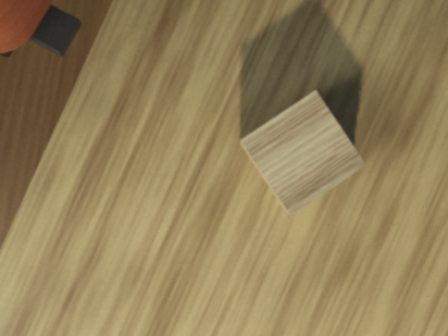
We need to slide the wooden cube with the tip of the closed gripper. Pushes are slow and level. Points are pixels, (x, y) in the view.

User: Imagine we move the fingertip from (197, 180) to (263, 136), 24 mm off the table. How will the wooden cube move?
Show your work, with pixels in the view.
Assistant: In the view, it goes mostly right.
The center of mass is at (299, 153).
The push's line passes above the center of mass.
Pushing right, above the center of mass, turns it clockwise.
Answer: It slides, and turns clockwise by about 35° (seen from above).
